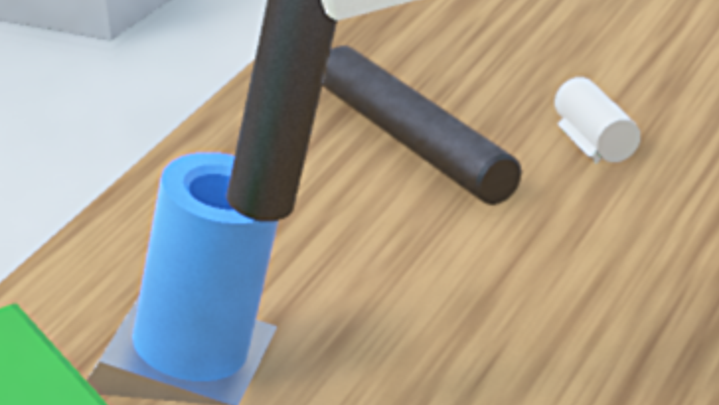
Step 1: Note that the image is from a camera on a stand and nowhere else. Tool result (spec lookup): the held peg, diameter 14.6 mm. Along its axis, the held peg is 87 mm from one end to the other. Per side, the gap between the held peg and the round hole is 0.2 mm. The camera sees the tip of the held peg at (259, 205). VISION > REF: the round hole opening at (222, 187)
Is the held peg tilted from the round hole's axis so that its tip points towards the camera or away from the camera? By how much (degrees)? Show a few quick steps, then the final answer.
If it were straight, the held peg would be seen about 57° from end-on
It's seen about 57° from end-on
Its back end leans 57 - 57 = 0°
Answer: 0°
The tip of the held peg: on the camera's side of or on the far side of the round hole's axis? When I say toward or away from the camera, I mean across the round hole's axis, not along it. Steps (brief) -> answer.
Tip at (259, 205), round hole at (222, 187)
Gap along the axis ≈ 11.6 mm
Pushed straight in, it lands at (249, 249)
Its miss has a component of 55.8 px towards the camera
Scale that way ≈ 2.54 px/mm
Offset = 55.8 / 2.54 = 22.0 mm
Answer: Camera's side
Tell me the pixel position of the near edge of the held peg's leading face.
(256, 221)
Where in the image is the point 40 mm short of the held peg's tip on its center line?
(295, 40)
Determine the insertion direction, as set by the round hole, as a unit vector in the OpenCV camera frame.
[-0.19, 0.81, 0.55]
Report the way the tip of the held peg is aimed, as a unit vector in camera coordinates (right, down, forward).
[-0.19, 0.81, 0.55]
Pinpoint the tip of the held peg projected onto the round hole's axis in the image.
(231, 143)
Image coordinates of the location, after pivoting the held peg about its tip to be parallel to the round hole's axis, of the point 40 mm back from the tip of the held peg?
(295, 40)
